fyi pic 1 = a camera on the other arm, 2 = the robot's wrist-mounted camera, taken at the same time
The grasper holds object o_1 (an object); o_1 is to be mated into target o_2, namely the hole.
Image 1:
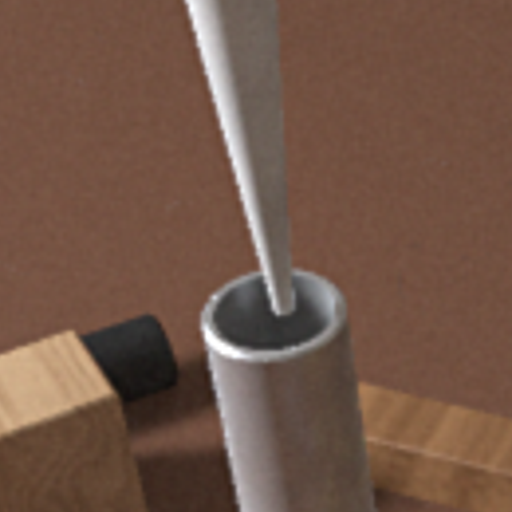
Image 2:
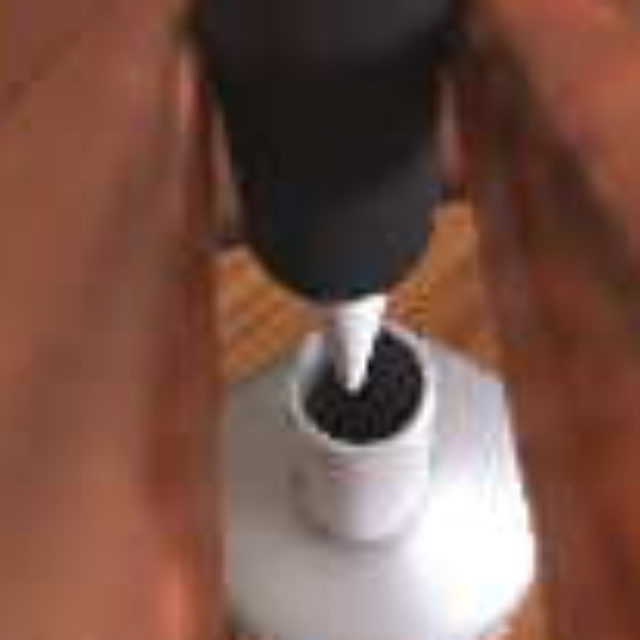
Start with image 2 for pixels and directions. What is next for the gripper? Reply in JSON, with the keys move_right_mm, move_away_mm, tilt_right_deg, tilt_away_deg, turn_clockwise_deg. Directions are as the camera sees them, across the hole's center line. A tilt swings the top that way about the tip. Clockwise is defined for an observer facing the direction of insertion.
{"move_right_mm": 1.1, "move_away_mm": -0.3, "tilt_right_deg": 0, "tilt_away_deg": 0, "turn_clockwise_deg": 0}
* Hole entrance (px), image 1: (274, 311)
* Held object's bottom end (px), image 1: (284, 309)
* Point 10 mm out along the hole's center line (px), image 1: (261, 239)
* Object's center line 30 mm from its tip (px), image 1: (245, 76)
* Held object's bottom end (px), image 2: (350, 381)
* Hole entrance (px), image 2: (360, 383)
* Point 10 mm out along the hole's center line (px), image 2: (359, 358)
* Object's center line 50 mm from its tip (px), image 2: (339, 218)
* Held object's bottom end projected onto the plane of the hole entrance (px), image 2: (350, 382)
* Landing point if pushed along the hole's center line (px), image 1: (284, 310)
